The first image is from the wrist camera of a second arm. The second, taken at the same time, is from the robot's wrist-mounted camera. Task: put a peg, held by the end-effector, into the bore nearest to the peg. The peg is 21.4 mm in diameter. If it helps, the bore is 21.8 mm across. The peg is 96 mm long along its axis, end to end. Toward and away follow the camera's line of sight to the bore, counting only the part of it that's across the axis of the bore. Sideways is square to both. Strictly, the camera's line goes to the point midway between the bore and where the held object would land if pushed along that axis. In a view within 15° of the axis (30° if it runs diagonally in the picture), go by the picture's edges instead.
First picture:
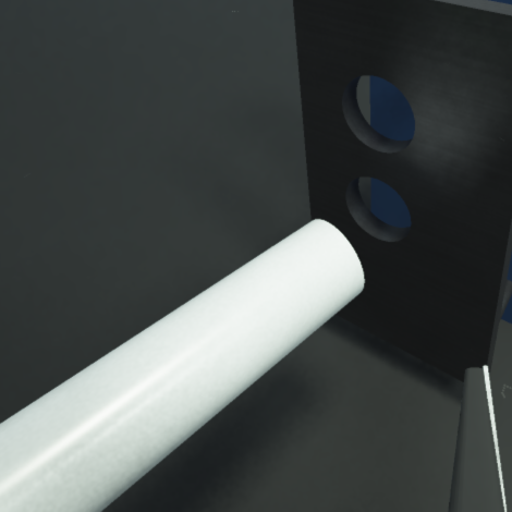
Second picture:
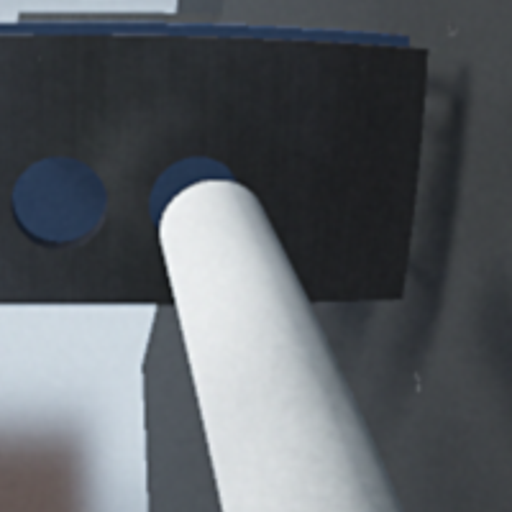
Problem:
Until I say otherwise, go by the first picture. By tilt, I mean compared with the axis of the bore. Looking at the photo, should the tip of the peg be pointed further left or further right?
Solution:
It should be pointed further left.
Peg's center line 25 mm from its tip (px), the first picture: (246, 322)
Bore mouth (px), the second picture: (196, 204)
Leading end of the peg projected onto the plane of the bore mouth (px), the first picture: (377, 209)

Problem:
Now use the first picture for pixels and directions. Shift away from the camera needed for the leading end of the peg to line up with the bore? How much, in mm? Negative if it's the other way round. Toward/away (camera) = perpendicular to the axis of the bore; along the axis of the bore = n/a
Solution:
+0.2
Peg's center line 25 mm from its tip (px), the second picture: (239, 298)
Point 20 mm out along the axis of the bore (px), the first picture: (334, 256)
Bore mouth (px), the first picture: (377, 209)
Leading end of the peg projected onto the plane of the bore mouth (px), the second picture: (196, 203)
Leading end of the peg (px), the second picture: (213, 229)
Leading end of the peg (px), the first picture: (334, 257)
